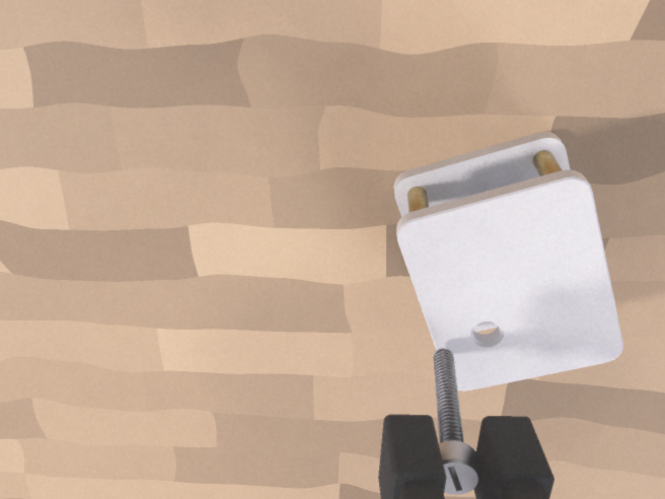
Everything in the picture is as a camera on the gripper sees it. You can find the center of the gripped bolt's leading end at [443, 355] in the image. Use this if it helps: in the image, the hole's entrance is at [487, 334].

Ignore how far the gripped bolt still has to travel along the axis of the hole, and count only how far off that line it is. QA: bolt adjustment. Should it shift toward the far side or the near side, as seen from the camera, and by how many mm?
Near side, 2.0 mm

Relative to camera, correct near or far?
Near

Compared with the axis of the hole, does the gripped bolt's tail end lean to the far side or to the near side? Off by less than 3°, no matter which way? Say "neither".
neither

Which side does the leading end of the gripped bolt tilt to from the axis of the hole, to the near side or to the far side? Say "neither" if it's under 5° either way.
neither

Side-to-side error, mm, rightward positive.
-11.0 mm

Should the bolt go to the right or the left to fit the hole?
It should go to the right.

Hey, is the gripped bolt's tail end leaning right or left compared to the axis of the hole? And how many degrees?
Left, 1°

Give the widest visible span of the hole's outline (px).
27 px

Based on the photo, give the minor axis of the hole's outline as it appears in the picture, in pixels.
21 px

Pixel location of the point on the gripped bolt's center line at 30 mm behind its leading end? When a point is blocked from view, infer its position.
[452, 450]

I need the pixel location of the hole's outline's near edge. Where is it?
[485, 323]

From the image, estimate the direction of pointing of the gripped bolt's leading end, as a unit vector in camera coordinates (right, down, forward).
[0.13, -0.44, 0.89]

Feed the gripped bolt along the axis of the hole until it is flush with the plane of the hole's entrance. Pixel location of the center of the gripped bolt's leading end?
[442, 347]
